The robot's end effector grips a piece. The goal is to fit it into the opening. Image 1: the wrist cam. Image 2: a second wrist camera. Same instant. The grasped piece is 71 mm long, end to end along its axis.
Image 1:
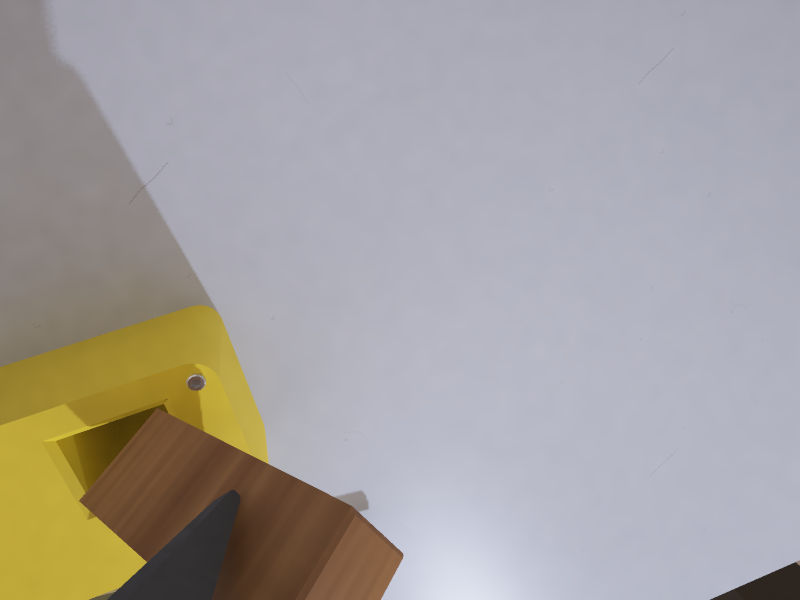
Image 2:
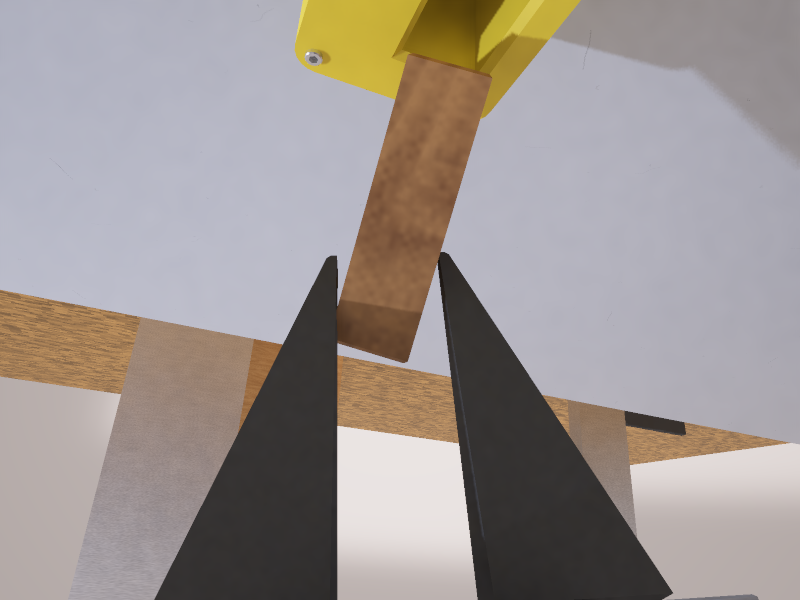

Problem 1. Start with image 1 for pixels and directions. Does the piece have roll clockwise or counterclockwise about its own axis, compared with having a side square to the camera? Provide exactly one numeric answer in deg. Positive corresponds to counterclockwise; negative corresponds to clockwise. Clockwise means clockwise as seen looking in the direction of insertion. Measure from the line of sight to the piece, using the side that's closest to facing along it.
-1
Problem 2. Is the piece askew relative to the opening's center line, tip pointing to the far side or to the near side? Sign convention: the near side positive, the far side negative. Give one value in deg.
-19
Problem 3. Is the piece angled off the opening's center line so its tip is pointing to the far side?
yes
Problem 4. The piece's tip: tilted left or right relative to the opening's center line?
left
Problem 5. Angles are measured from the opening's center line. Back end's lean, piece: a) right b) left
a
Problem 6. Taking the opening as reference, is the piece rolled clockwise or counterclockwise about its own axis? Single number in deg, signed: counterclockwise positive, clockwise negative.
21
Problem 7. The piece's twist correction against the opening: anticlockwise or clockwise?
The twist correction is clockwise.
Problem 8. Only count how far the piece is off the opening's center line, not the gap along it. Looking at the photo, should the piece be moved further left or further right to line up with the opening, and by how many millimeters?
Further left, 5.5 mm
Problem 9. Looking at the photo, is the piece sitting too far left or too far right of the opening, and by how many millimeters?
Too far right, 5.5 mm
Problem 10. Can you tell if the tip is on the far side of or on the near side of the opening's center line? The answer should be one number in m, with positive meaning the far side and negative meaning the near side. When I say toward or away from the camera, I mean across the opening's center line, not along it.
-0.0036
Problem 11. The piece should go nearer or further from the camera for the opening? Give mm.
Further, 3.6 mm.
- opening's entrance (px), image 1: (127, 460)
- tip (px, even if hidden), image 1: (147, 472)
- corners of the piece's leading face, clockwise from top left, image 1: (155, 412), (203, 449), (140, 531), (83, 497)
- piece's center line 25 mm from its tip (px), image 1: (200, 507)
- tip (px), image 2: (450, 77)
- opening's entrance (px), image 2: (463, 30)
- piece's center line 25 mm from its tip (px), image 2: (422, 175)
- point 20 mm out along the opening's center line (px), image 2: (462, 92)
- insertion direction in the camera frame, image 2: [0.06, -0.91, 0.40]
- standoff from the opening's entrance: 0.0093 m
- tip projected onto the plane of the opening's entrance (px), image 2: (451, 50)
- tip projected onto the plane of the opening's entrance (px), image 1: (152, 451)
